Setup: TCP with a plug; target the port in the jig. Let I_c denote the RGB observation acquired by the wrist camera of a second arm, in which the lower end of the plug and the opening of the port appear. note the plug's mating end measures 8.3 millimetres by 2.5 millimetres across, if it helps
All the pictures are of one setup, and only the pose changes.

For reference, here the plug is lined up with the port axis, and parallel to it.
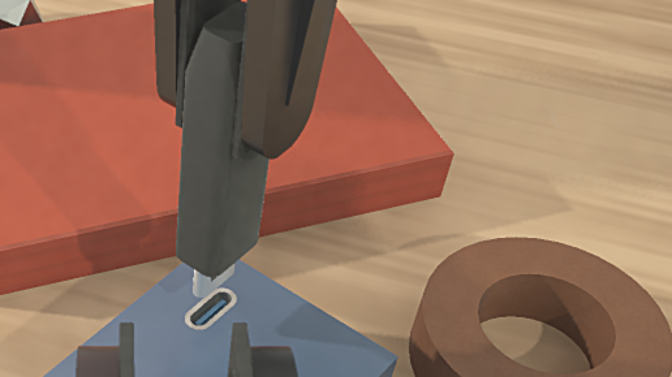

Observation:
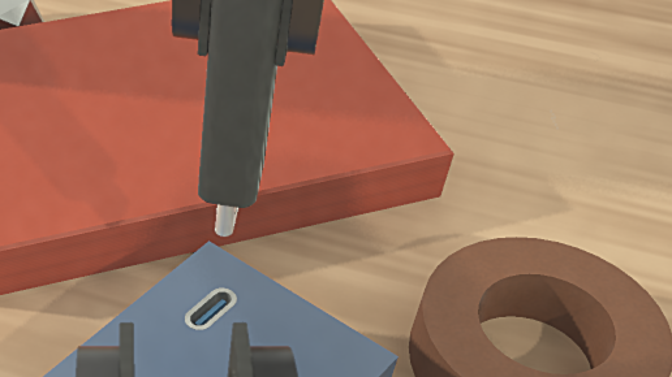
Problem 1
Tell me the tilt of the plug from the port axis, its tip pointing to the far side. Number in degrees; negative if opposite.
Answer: 0
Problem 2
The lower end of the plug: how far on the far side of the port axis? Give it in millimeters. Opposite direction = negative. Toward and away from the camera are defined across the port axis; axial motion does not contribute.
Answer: 2
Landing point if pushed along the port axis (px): [218, 300]
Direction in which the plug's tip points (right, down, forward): [0.00, 0.64, 0.77]

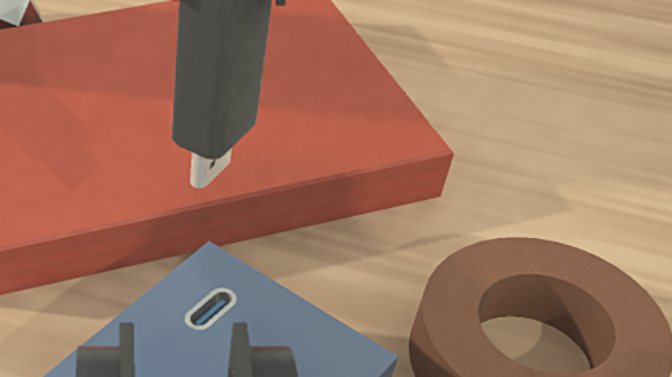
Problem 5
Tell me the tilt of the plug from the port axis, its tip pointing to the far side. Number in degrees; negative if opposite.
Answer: -1
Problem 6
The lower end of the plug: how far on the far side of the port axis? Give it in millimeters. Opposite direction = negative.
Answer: 5
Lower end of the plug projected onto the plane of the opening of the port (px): [200, 284]
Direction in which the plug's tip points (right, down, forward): [-0.01, 0.65, 0.76]

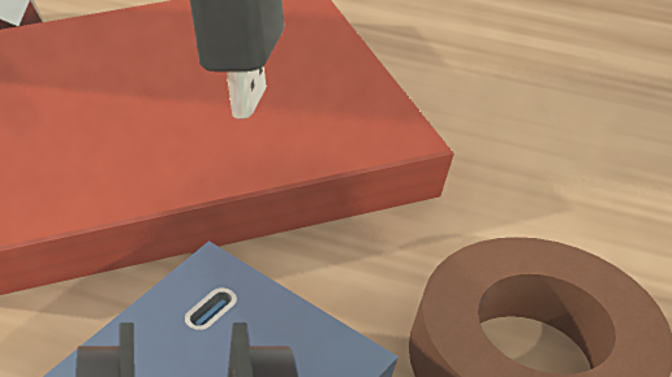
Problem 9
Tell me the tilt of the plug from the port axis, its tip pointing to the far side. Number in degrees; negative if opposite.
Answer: -7
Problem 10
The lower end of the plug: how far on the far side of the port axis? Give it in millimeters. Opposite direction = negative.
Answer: -3
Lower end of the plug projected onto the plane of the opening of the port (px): [224, 323]
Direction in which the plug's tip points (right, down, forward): [0.19, 0.73, 0.65]

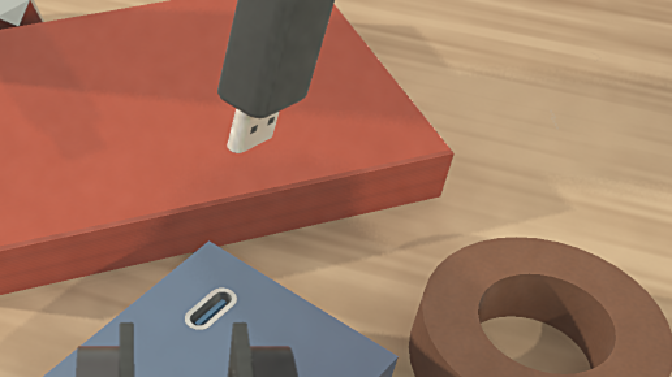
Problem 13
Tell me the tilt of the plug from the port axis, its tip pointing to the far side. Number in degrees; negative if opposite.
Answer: -7
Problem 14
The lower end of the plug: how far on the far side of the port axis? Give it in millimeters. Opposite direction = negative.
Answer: 4
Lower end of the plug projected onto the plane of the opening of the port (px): [231, 292]
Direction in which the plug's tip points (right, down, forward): [-0.14, 0.71, 0.69]

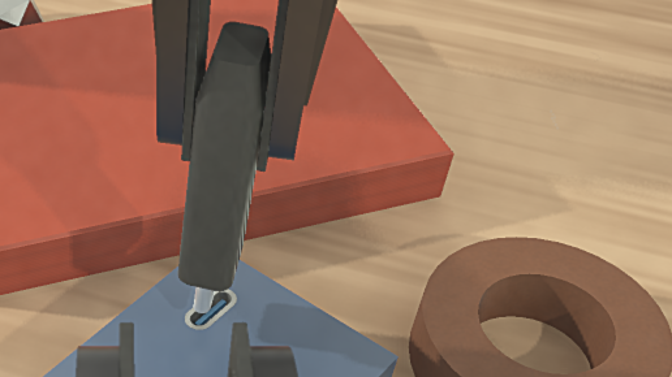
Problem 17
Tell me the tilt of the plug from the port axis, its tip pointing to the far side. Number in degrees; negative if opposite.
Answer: 1
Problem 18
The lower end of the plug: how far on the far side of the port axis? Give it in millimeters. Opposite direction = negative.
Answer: -1
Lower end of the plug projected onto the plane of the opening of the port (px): [204, 313]
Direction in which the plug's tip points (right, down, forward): [-0.03, 0.62, 0.78]

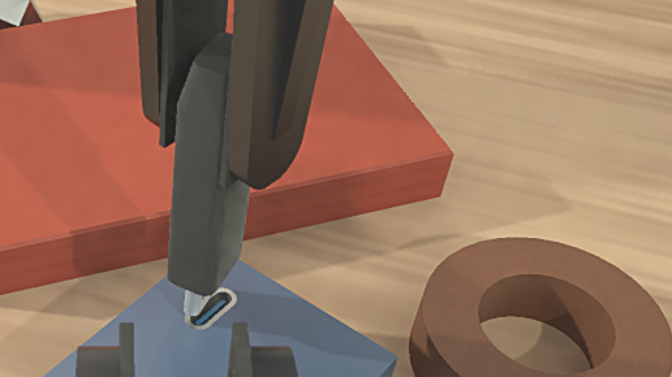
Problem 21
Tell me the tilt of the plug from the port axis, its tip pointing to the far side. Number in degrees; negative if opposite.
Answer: 1
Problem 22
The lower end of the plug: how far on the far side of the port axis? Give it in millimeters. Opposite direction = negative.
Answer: 1
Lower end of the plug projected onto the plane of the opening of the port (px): [200, 304]
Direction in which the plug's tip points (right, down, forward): [-0.01, 0.63, 0.77]

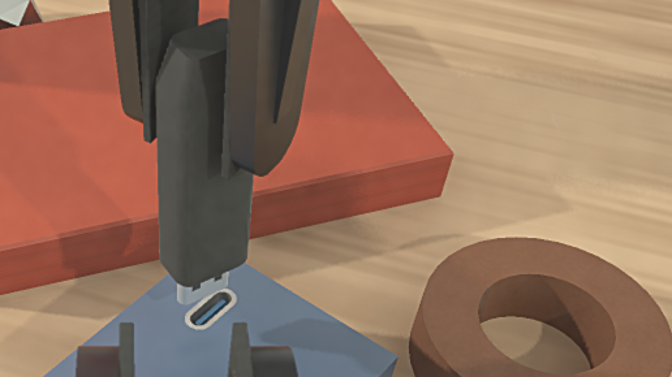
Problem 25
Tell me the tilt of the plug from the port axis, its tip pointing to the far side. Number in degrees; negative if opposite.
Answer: 2
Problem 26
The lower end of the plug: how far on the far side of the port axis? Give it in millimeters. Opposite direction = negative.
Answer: -2
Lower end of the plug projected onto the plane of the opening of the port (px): [200, 318]
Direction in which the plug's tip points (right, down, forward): [0.04, 0.62, 0.79]
